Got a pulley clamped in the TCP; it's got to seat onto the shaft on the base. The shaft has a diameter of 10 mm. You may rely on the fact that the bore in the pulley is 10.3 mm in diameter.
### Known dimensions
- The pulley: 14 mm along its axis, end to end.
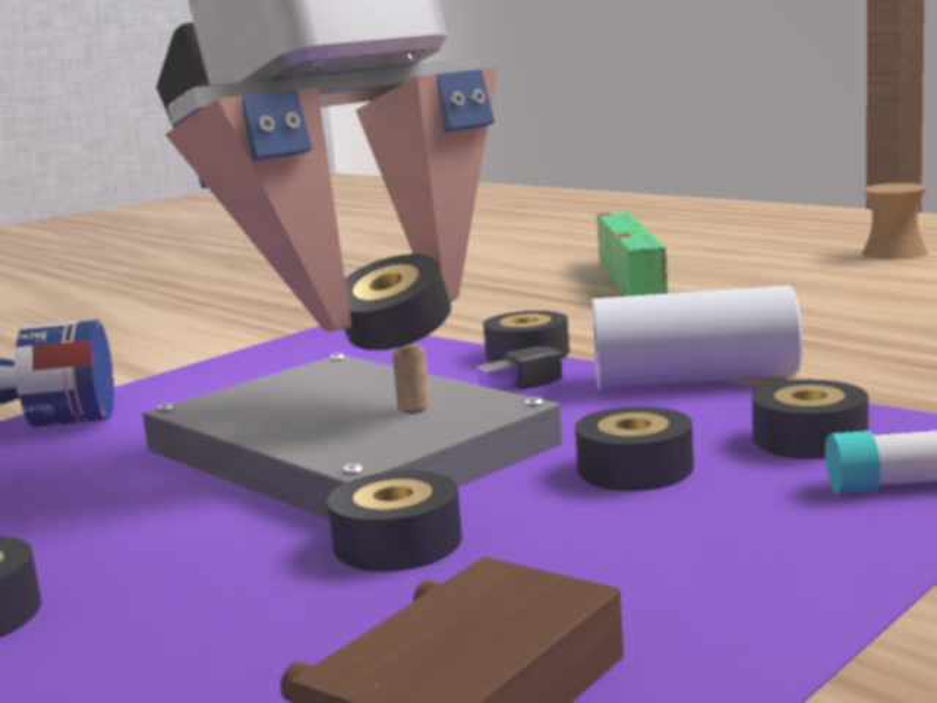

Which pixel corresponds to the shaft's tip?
[407, 345]

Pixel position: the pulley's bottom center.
[399, 322]

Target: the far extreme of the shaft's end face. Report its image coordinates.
[407, 343]

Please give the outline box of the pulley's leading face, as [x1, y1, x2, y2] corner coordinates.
[347, 293, 452, 352]

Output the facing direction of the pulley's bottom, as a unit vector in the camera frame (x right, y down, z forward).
[0.27, 0.83, 0.49]

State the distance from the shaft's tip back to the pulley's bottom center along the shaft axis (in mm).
7.7 mm

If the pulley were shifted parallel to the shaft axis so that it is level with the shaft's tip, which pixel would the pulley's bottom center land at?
[402, 346]

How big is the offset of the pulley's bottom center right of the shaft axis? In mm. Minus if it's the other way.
-1.7

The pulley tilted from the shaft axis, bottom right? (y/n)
yes

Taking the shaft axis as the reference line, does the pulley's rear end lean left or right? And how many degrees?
left, 12°

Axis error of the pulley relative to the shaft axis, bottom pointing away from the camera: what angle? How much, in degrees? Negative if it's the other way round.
+14

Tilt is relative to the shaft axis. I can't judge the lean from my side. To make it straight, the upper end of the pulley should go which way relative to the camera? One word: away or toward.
away

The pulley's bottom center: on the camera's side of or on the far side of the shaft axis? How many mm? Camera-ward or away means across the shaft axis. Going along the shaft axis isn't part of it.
camera's side, 0.7 mm
